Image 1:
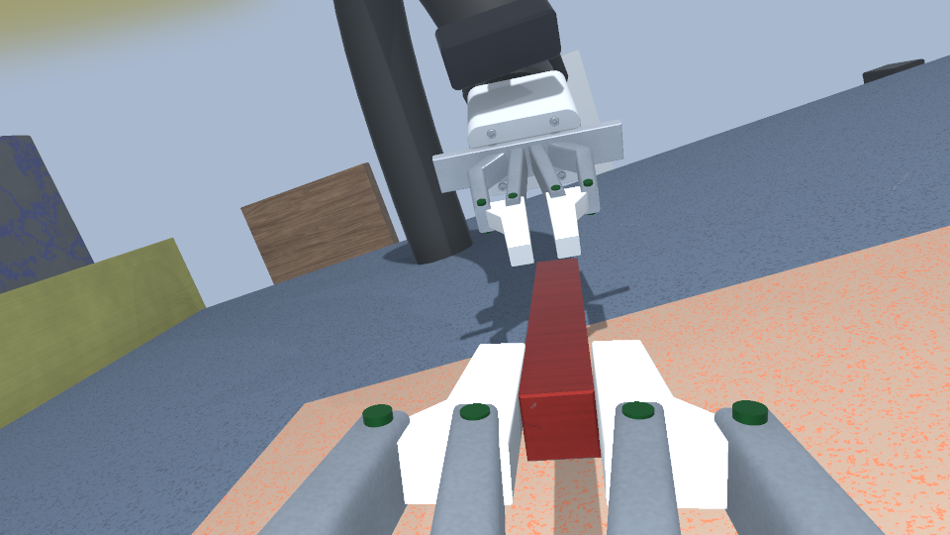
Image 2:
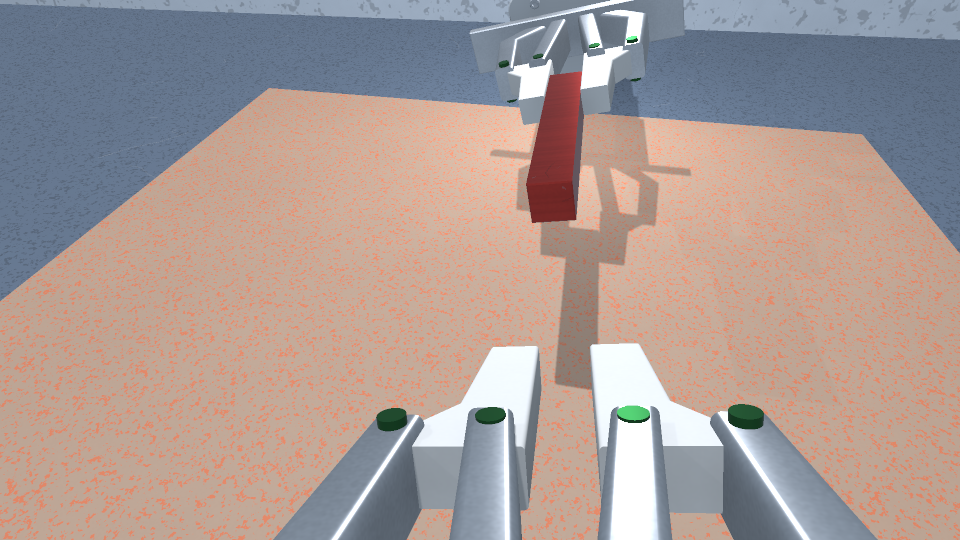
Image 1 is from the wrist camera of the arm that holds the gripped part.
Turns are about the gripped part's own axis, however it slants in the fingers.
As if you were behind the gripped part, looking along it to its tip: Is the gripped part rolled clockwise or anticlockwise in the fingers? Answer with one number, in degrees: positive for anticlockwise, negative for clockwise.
3

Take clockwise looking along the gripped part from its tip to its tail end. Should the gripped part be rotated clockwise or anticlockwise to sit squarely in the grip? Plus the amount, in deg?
3° anticlockwise

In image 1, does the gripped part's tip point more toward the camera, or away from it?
Away
